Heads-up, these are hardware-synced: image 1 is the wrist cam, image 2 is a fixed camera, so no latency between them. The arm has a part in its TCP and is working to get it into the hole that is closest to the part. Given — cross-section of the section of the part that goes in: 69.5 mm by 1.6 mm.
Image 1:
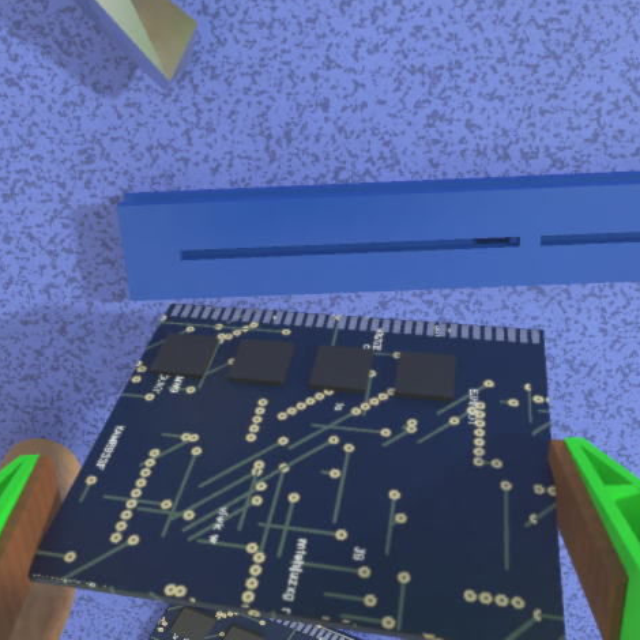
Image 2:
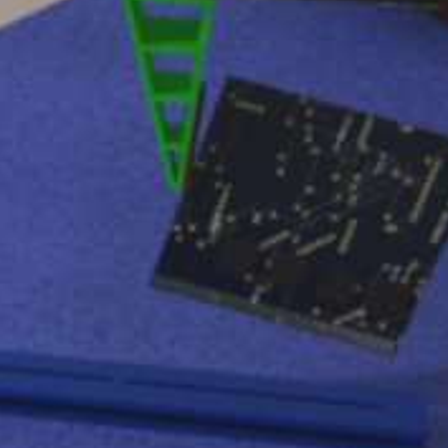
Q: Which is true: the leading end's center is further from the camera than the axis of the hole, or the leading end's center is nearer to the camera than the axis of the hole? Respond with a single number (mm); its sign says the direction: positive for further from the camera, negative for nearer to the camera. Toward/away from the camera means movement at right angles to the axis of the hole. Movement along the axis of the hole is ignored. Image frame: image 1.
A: 5

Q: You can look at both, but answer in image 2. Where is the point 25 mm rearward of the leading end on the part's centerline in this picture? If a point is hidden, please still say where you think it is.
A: (305, 234)

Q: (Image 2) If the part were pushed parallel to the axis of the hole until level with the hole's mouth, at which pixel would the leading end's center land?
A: (257, 384)

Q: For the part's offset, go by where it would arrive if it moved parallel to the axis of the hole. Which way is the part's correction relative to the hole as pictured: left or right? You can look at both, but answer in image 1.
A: Right

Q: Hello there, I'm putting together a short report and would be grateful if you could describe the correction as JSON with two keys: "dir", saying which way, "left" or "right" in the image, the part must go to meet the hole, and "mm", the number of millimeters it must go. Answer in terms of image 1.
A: {"dir": "right", "mm": 1}

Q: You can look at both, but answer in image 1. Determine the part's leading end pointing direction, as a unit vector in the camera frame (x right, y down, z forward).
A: [0.20, -0.56, 0.80]

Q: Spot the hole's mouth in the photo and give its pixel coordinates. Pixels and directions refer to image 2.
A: (253, 393)

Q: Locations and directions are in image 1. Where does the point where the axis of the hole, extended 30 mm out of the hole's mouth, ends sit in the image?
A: (355, 316)

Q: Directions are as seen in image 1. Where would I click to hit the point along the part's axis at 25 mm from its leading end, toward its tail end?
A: (324, 416)

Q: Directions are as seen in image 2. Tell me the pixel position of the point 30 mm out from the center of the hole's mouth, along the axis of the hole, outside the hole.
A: (273, 299)

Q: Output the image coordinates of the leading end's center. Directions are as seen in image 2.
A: (270, 320)

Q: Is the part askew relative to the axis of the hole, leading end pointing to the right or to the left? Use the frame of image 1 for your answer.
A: Right

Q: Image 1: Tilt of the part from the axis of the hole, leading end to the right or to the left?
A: Right

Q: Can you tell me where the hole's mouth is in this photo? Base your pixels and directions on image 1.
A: (348, 248)

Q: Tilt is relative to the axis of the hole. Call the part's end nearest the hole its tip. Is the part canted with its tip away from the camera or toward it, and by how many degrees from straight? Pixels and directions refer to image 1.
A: Tip toward the camera, 10°

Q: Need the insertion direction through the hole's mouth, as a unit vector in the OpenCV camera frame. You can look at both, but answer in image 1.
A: [0.02, -0.39, 0.92]

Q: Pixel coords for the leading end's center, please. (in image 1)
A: (348, 318)

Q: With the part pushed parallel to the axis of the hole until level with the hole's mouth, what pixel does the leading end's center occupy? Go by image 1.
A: (344, 272)

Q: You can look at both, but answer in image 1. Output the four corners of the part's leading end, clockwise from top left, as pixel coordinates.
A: (177, 302), (535, 328), (534, 335), (178, 309)

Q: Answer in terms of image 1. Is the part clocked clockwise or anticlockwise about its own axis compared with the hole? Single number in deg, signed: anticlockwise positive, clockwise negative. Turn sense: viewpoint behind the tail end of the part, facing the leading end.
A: 0

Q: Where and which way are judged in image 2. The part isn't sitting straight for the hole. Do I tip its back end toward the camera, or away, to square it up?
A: Toward
